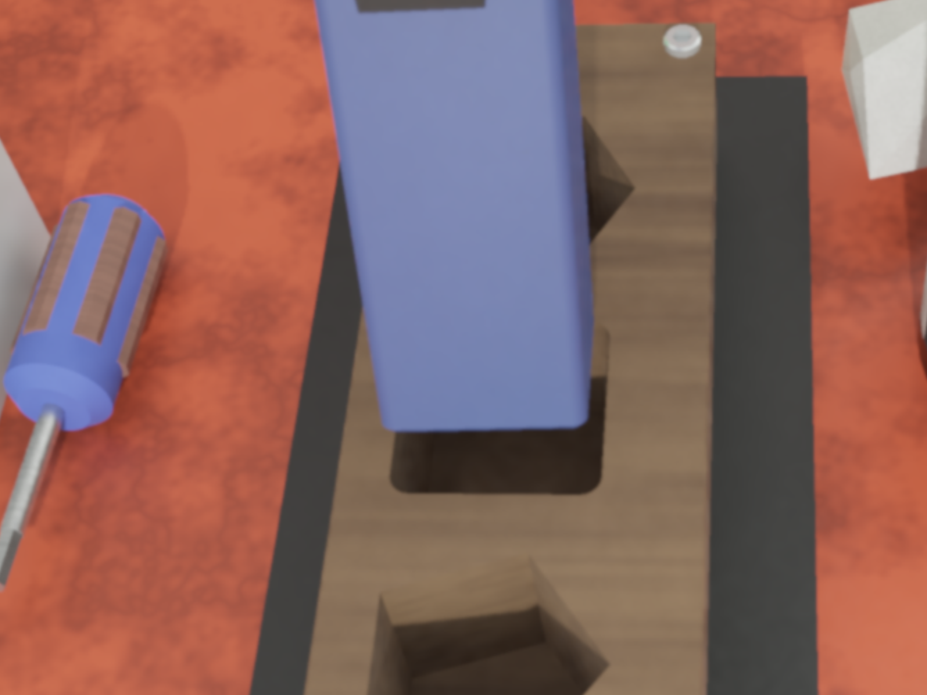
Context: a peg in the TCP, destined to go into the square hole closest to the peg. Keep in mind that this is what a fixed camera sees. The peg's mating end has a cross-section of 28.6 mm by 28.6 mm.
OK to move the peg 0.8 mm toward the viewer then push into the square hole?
No. Tilt the peg's top 4° to the left and 20° toward the viewer, pivoting on its tip. Twist it 2° clockwise, as seen from its top. Then make that move, and slide it straight in.
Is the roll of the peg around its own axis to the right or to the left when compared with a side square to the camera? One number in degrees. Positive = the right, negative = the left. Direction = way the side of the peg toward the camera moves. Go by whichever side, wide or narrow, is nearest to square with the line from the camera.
-8
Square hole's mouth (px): (501, 405)
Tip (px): (492, 376)
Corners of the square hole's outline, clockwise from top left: (409, 321), (611, 321), (601, 495), (387, 493)
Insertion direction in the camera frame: [0.07, 0.51, 0.86]
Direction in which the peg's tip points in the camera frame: [0.05, 0.78, 0.62]
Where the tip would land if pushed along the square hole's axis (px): (497, 401)
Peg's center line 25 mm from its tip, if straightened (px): (470, 266)
